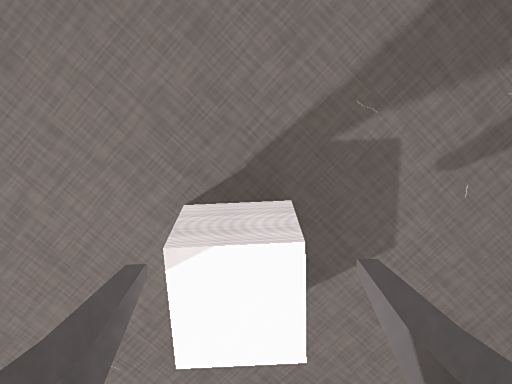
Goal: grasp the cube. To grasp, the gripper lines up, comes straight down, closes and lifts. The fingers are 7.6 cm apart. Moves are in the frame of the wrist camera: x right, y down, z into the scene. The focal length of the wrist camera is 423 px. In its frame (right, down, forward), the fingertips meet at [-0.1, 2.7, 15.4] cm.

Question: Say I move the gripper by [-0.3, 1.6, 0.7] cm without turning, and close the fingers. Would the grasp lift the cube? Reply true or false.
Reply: true

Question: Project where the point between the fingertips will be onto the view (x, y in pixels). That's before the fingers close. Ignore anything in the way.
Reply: [244, 304]
